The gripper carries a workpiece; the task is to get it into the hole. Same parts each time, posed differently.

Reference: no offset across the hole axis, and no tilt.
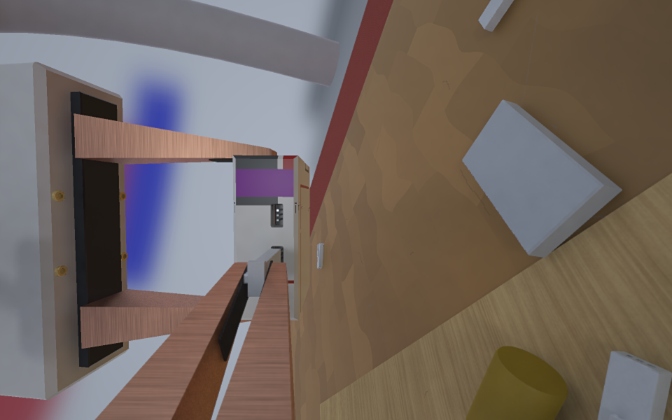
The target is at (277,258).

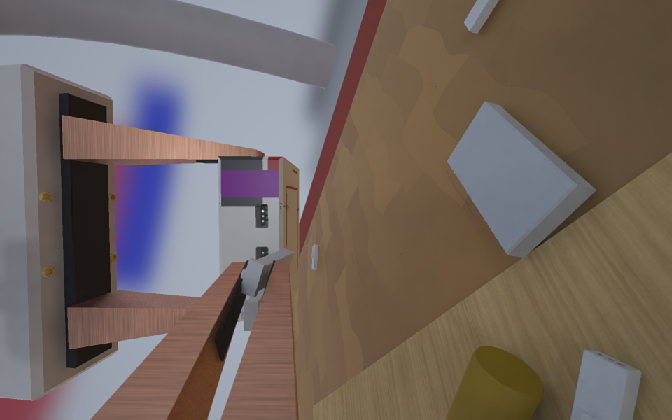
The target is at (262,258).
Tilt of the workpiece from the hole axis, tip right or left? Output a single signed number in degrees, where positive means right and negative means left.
+12
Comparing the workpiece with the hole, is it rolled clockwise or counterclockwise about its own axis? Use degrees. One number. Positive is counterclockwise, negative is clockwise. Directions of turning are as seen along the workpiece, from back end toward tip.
-18

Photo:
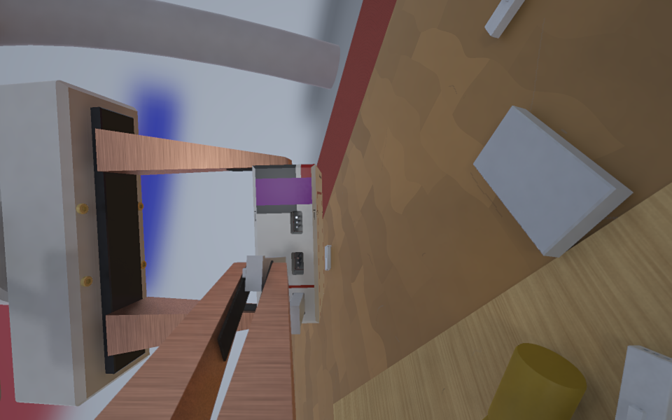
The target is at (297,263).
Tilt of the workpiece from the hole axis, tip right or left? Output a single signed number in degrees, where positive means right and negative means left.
+5
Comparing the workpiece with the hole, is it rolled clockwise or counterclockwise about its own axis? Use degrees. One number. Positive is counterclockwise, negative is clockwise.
-2

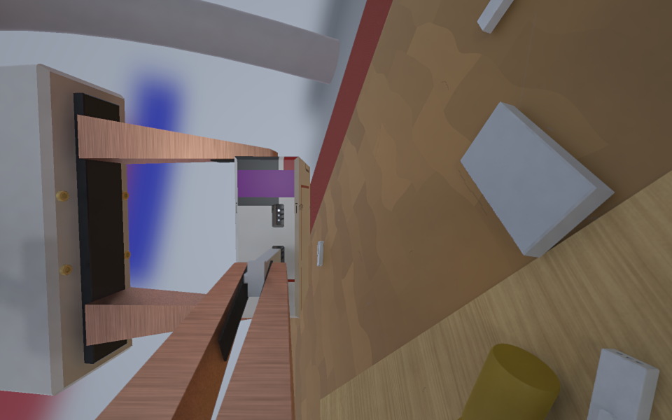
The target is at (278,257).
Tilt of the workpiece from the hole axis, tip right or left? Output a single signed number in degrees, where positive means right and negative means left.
0
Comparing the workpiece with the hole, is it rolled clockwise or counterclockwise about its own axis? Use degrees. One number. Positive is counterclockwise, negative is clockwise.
0

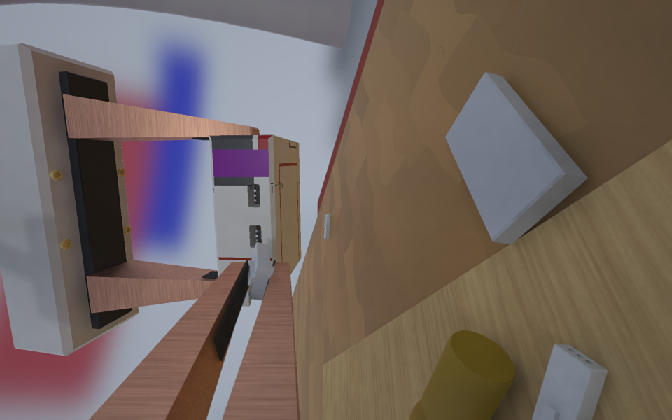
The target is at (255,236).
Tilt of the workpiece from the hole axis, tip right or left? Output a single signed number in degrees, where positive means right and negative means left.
-20
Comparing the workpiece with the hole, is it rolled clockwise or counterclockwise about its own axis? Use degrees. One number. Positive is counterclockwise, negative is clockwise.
-17

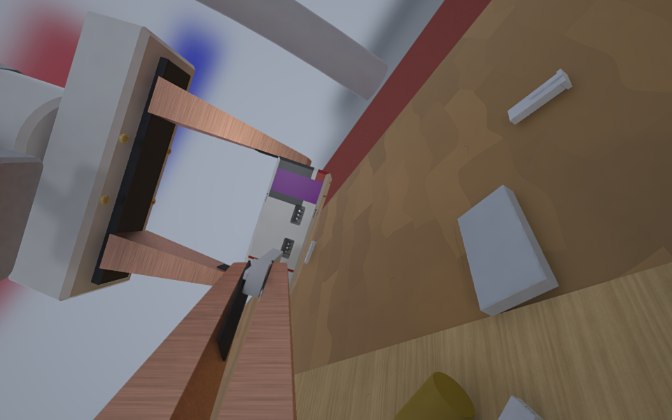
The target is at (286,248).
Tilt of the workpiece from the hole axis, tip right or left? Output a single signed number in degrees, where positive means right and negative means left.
0
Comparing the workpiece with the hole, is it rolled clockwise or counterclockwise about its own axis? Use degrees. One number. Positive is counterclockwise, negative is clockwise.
0

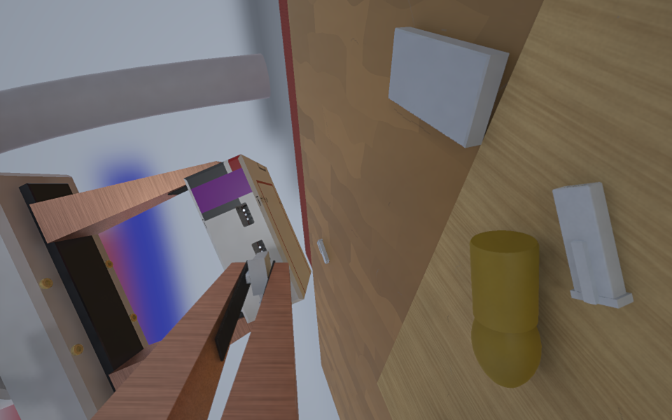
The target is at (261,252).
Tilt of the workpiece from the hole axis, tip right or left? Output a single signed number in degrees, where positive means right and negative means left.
-8
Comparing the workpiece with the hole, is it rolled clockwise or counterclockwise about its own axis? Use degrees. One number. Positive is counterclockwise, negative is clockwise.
-14

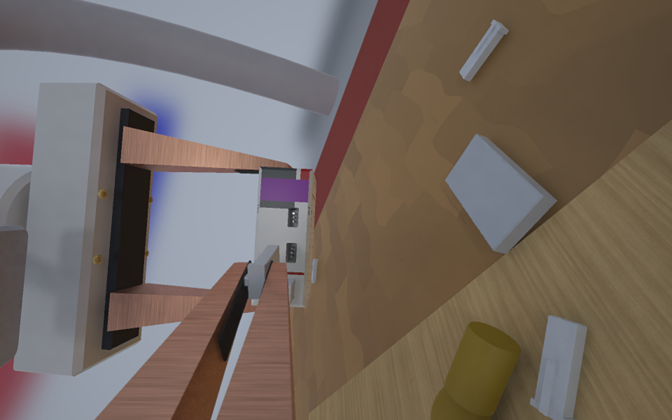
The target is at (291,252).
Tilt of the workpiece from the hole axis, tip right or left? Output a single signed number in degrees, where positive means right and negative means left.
+1
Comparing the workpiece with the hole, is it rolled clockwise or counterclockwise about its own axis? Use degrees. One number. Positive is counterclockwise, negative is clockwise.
+3
